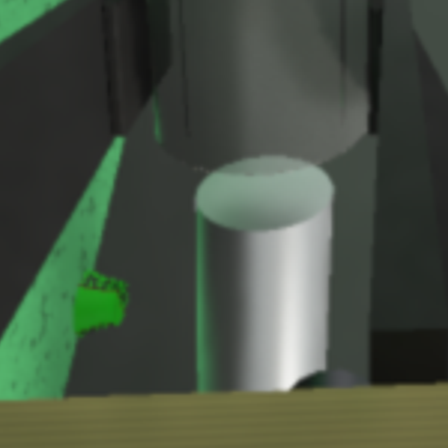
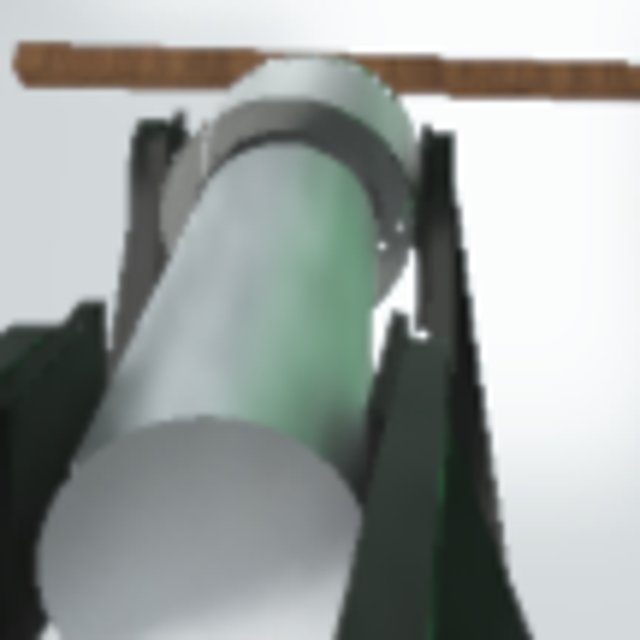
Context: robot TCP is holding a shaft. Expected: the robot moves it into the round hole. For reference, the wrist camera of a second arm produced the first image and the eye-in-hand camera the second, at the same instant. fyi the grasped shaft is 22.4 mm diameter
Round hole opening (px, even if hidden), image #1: (266, 120)
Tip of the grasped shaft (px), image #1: (265, 191)
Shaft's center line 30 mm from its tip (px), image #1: (263, 338)
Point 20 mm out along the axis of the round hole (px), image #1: (269, 226)
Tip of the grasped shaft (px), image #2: (285, 231)
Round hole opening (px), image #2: (289, 221)
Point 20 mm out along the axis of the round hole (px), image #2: (274, 257)
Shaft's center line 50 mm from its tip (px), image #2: (257, 350)
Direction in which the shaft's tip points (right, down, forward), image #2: [-0.17, -0.26, 0.95]
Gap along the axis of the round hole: 14 mm
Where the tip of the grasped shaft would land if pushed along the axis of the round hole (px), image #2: (295, 207)
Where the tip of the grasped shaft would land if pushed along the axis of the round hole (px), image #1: (263, 114)

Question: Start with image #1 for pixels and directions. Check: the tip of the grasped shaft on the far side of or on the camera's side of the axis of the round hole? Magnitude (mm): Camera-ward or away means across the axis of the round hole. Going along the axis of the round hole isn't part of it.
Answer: Far side, 2 mm

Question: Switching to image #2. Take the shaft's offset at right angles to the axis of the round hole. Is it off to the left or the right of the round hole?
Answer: right

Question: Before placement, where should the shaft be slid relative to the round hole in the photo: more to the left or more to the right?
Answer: It should be slid more to the left.
